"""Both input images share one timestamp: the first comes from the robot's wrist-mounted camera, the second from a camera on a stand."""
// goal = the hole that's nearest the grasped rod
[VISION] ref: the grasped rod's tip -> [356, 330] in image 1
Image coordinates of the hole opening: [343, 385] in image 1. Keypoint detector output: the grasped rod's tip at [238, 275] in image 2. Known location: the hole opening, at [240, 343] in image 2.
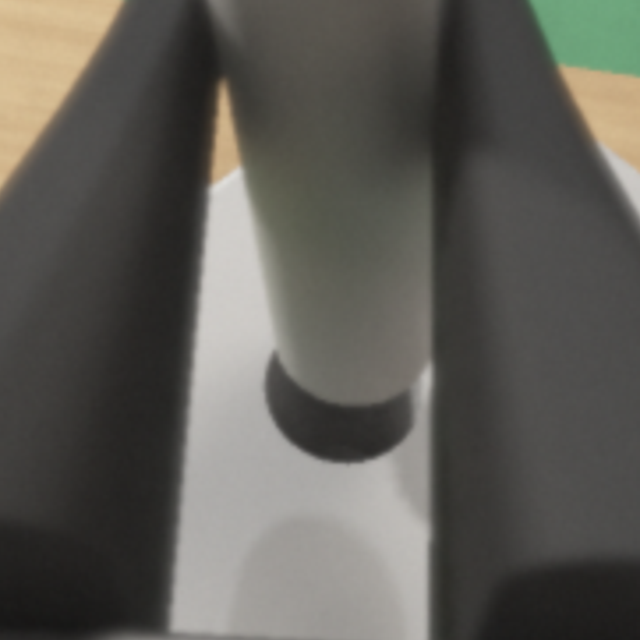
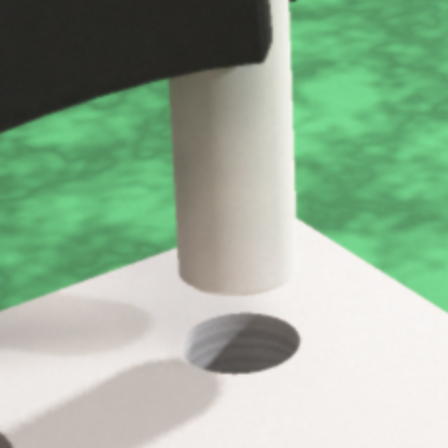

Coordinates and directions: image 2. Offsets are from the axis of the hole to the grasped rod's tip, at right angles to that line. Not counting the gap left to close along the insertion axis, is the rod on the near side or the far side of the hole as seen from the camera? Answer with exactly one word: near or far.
near

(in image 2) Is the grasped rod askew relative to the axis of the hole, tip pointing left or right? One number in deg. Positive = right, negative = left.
-1

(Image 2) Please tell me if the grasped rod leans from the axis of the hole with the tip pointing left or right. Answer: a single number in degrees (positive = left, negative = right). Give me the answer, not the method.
1

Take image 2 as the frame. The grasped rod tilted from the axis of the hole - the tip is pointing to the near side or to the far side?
Near side

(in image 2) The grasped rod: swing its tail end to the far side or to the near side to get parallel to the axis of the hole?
Near side
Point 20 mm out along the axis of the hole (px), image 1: [355, 282]
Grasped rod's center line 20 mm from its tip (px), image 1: [344, 213]
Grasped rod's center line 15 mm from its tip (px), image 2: [233, 165]
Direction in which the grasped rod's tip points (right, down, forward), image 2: [0.04, 0.94, 0.34]
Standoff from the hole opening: 10.5 mm
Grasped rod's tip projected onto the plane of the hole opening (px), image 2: [242, 345]
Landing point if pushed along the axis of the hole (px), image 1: [349, 381]

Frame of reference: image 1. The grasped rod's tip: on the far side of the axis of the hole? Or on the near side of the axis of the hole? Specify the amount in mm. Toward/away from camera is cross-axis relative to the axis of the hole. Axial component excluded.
0.5 mm to the far side
